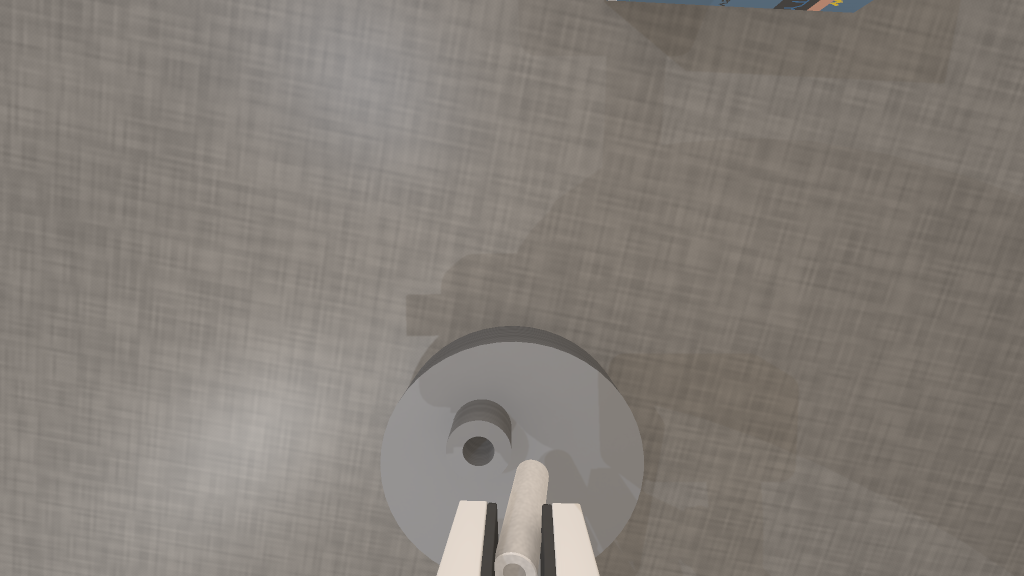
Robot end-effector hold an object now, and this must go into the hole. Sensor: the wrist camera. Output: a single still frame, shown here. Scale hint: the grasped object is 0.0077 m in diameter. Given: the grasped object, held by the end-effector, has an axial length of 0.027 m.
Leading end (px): [532, 474]
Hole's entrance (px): [478, 451]
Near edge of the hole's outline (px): [478, 436]
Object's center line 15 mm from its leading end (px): [523, 522]
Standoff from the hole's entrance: 8.7 mm
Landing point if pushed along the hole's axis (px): [530, 453]
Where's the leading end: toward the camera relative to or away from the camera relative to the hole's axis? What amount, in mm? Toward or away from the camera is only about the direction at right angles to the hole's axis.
0.3 mm away
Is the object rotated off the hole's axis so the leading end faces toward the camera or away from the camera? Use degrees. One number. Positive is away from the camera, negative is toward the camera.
-1
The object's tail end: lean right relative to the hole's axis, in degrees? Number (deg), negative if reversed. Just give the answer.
-10
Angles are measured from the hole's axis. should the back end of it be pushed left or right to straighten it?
right
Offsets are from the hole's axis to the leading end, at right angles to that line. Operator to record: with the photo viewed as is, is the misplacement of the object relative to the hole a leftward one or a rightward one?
Rightward
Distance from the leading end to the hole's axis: 13.2 mm
